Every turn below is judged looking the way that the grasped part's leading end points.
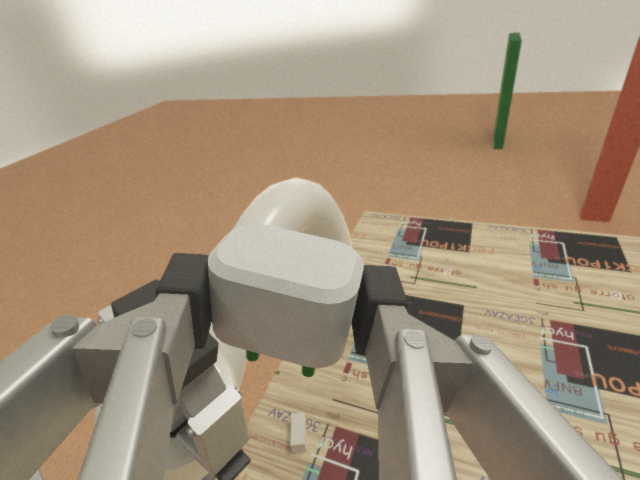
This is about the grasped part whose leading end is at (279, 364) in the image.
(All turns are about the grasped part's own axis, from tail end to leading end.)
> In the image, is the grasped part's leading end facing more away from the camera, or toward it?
away
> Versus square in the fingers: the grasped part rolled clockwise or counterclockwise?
clockwise
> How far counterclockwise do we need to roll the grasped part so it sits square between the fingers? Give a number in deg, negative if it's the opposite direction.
16
